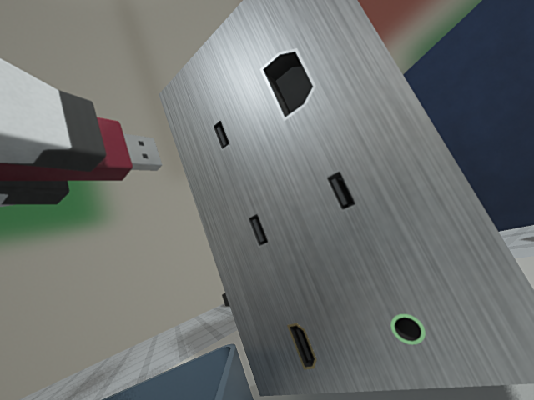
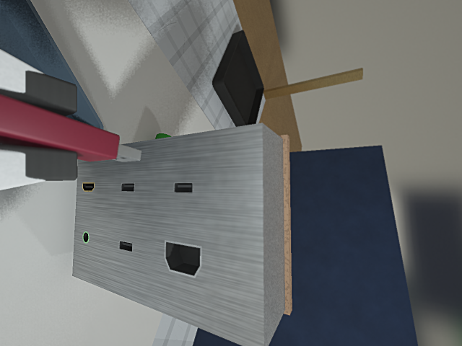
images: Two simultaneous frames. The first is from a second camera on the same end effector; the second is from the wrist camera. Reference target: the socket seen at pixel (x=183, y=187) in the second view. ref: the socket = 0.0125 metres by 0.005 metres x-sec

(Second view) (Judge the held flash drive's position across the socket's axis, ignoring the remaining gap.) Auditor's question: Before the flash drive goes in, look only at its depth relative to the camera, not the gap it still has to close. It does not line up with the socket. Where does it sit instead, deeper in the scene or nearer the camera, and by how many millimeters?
Deeper in the scene, 7.7 mm

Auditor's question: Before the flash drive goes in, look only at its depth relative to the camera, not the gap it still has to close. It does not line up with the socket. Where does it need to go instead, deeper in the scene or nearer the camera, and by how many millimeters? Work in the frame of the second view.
Nearer the camera, 7.7 mm

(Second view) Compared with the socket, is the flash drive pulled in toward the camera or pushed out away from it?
Pushed out

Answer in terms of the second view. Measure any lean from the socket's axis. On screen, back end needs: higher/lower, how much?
Lower, 6°

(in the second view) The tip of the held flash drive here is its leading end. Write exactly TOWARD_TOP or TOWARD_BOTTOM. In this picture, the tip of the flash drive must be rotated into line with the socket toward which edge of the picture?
TOWARD_TOP

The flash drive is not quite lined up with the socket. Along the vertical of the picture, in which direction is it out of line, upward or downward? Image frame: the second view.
Upward
